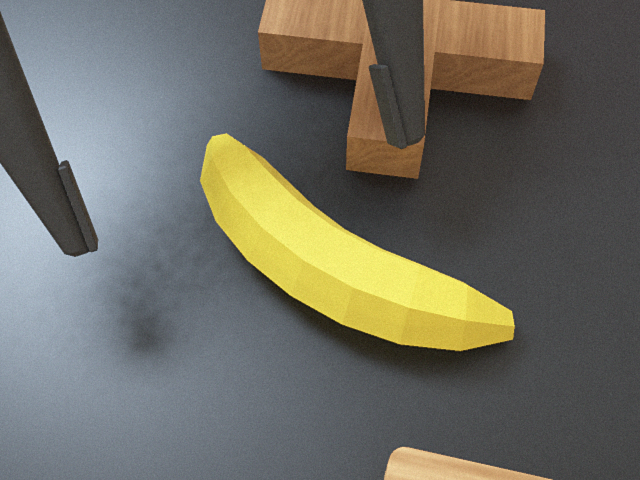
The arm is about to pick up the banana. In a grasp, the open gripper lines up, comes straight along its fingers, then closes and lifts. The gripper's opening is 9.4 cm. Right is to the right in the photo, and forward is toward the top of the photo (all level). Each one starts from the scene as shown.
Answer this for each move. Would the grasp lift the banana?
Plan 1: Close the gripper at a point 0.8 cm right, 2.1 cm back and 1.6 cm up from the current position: No
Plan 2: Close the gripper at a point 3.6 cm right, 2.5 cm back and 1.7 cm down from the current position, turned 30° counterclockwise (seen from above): Yes
